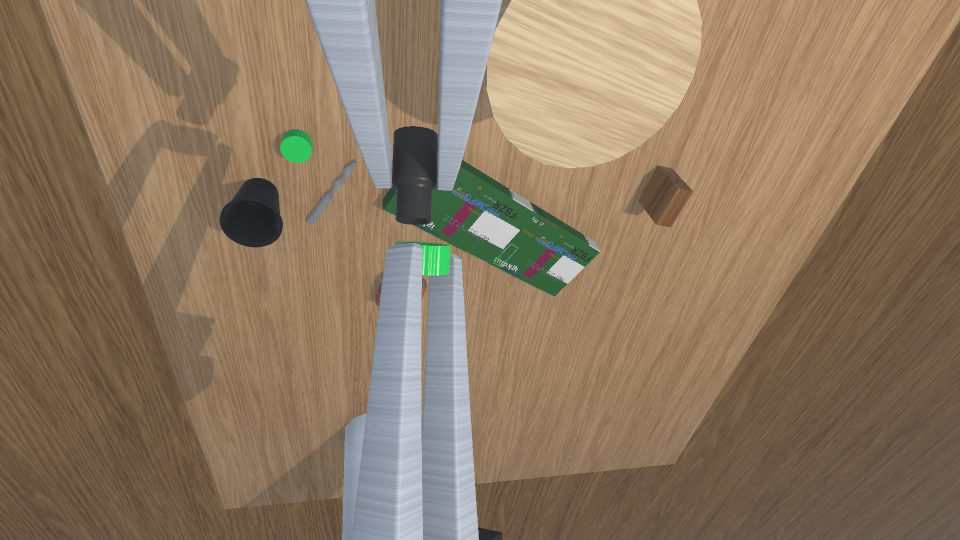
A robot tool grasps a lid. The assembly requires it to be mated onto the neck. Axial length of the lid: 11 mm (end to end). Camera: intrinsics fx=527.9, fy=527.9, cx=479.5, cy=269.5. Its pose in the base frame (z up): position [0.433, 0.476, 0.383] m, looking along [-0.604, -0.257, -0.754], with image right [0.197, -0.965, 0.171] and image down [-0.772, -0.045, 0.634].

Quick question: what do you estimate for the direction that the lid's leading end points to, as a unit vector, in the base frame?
[0.84, 0.01, -0.54]
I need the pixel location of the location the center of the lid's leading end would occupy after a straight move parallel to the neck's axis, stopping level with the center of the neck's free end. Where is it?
(423, 221)
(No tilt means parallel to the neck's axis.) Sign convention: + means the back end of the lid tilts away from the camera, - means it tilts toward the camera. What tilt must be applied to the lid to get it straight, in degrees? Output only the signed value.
-14
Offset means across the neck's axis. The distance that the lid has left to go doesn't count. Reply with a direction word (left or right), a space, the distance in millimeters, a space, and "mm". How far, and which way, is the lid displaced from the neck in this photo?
right 4 mm
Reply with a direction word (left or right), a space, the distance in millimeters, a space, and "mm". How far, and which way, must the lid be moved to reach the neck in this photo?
left 4 mm
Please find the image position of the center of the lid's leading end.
(423, 243)
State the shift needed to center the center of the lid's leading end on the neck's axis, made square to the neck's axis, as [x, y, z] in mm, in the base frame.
[-0.7, 3.8, -0.7]
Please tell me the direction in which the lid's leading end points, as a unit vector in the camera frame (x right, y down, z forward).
[0.07, -0.99, -0.11]
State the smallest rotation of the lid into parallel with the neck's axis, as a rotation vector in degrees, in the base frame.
[0, 14, 0]
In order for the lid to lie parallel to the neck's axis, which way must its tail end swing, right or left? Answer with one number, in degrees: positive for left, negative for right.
-1
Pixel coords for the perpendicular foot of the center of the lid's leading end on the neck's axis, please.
(413, 243)
